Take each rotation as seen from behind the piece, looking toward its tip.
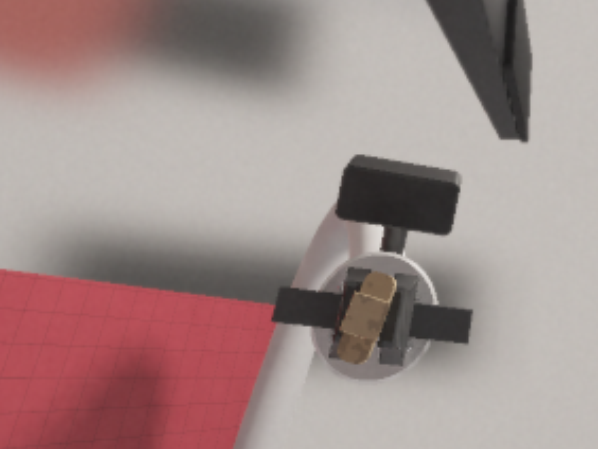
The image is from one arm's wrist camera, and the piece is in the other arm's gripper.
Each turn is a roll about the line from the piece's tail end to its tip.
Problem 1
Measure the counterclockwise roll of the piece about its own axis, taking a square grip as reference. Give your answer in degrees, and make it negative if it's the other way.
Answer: 10.6
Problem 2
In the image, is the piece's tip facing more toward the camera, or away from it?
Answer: Toward
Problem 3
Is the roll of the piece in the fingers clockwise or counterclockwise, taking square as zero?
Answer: Counterclockwise
